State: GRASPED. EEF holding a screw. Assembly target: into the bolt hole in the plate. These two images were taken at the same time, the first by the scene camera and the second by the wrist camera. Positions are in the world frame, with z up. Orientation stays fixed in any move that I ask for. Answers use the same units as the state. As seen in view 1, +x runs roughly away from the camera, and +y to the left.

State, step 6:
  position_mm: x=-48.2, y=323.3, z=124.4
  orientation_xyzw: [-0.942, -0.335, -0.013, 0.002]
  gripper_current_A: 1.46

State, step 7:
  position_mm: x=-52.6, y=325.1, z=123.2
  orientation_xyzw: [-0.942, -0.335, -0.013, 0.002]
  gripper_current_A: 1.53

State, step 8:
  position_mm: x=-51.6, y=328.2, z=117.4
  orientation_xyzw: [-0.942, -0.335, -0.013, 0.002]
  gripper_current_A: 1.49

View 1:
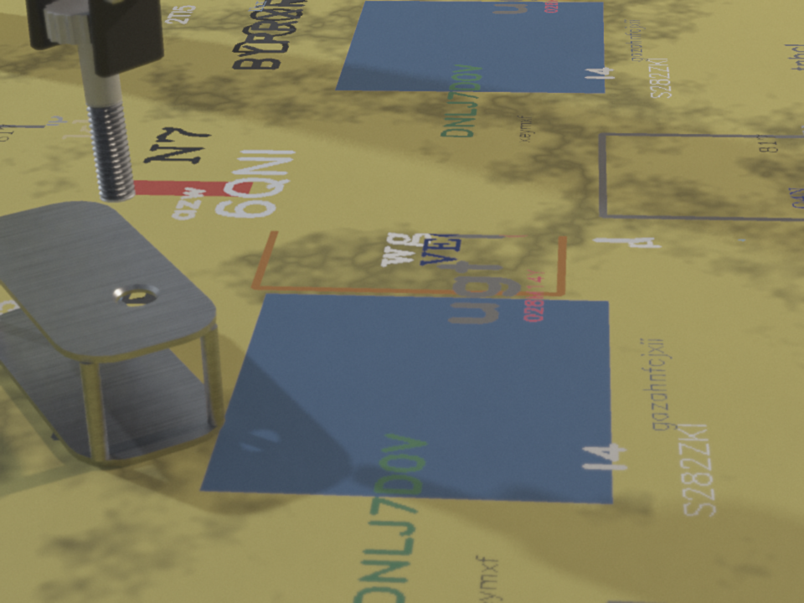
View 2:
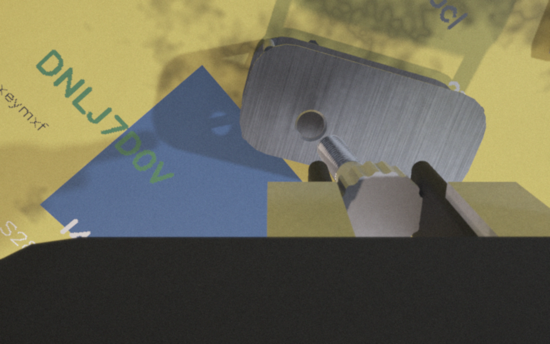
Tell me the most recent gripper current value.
1.49 A

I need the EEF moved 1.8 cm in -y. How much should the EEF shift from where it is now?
x=0.0, y=-18.0, z=0.0

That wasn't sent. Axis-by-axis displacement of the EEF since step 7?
x=1.0, y=3.1, z=-5.8

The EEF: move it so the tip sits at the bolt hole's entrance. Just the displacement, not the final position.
x=-3.1, y=-2.4, z=-28.9
